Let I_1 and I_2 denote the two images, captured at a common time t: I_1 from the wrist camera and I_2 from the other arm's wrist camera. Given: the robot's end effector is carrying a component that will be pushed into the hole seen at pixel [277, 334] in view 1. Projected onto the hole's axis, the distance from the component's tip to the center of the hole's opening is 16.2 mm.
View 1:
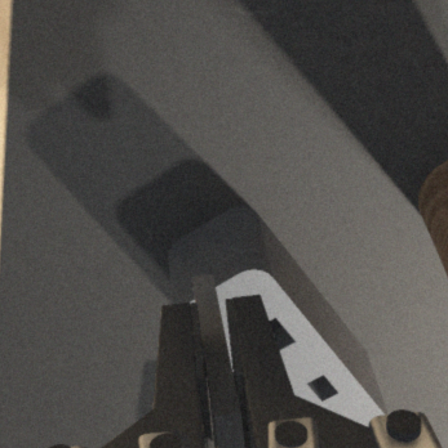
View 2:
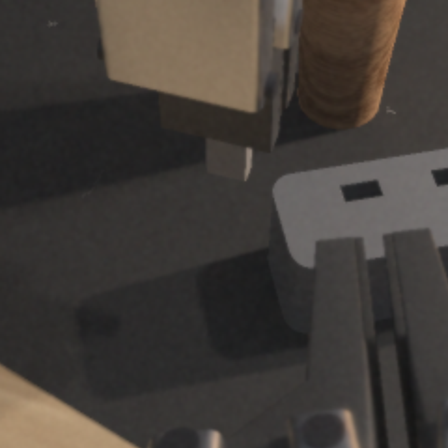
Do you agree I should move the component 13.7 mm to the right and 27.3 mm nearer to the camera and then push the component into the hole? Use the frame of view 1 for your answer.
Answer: Not yet. That move goes the wrong way. Swing the component's tail end 2 degrees to the left, pivoting on its tip. Turn it 29 degrees anticlockwise, as seen from its tail end. Shift the component 13.7 mm to the right and 27.3 mm further from the camera. Then guide it straight in.
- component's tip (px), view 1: [204, 292]
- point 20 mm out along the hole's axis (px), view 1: [290, 395]
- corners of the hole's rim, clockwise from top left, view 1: [258, 327], [275, 317], [295, 341], [278, 350]
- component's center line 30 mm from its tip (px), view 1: [222, 394]
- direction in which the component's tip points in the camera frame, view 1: [-0.03, -0.52, 0.85]
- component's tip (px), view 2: [229, 169]
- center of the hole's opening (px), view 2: [361, 190]
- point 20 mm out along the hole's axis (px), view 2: [370, 133]
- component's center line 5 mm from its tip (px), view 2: [229, 153]
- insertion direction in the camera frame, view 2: [-0.03, 0.63, 0.78]
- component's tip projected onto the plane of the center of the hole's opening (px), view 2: [228, 215]
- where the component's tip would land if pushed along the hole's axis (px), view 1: [199, 247]
